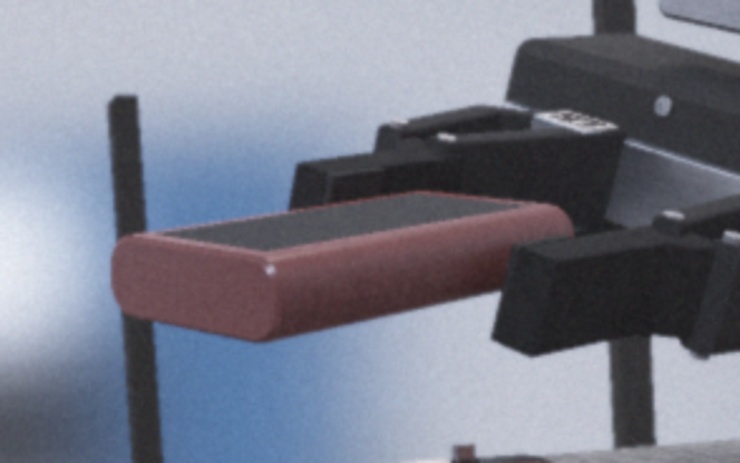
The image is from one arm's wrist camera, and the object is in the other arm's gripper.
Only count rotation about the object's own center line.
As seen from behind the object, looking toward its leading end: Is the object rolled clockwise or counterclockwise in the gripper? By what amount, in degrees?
clockwise, 12 deg

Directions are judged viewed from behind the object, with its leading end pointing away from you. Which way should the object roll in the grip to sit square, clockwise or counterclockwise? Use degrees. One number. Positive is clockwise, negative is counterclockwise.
-12

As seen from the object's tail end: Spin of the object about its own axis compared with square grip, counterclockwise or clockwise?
clockwise

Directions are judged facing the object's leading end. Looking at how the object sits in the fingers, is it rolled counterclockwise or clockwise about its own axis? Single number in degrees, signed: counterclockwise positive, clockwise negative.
+12
